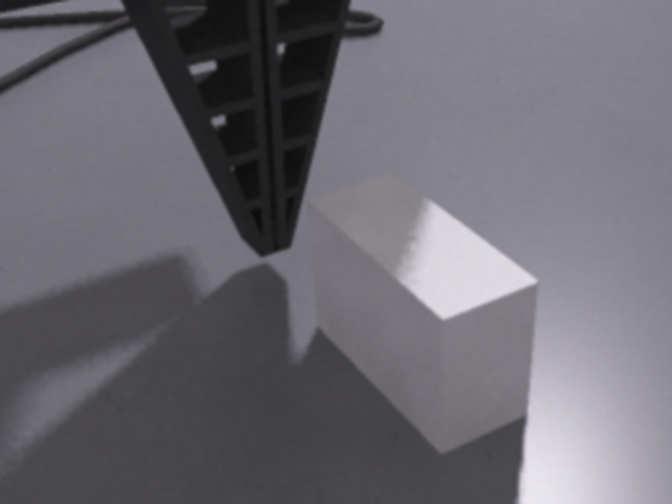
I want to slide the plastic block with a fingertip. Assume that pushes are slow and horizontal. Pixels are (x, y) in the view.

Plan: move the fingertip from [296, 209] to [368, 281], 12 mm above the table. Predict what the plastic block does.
It slides along with almost no turn.
